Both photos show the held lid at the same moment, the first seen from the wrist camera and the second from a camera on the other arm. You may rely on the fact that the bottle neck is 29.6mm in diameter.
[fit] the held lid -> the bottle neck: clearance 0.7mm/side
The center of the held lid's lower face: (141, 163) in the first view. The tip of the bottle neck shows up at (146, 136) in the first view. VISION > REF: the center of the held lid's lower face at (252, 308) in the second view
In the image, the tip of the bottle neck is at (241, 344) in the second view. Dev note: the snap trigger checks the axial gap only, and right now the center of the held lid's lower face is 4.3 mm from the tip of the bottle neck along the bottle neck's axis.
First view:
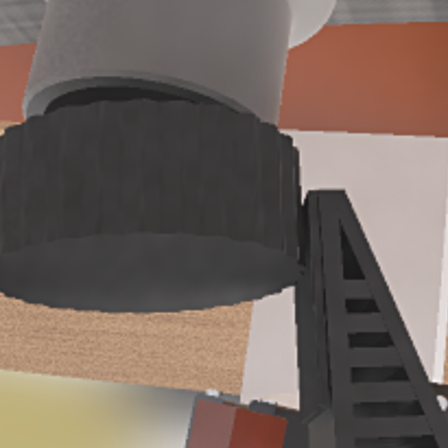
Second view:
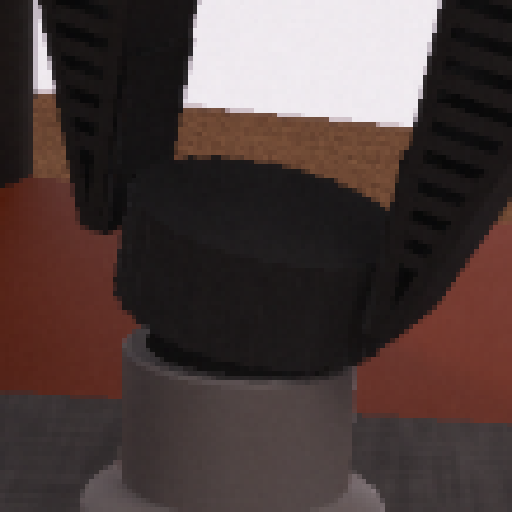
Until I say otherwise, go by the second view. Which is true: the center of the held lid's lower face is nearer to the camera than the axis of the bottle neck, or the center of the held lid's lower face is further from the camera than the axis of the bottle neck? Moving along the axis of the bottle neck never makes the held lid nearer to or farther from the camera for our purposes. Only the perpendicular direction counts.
Further
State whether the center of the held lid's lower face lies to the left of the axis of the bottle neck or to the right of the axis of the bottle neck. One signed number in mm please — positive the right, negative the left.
+1.1
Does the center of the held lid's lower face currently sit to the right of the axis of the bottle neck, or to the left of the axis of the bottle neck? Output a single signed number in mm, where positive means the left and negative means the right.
-1.1
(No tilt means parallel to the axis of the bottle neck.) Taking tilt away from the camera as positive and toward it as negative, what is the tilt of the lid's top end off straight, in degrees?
-7°
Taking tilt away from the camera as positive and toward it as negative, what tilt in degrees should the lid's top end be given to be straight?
+7°
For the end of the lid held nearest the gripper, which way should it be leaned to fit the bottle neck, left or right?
left
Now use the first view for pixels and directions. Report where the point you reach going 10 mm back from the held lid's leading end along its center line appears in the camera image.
(142, 249)
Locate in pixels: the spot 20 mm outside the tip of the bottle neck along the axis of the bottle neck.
(116, 302)
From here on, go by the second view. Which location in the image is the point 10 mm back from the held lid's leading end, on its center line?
(266, 235)
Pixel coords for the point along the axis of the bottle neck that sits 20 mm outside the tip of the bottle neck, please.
(248, 188)
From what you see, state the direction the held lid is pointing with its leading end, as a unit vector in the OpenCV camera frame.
[-0.22, 0.86, 0.47]
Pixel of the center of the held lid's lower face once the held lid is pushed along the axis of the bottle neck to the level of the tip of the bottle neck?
(250, 340)
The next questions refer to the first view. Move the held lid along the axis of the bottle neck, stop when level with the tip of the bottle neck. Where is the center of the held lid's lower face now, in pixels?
(148, 128)
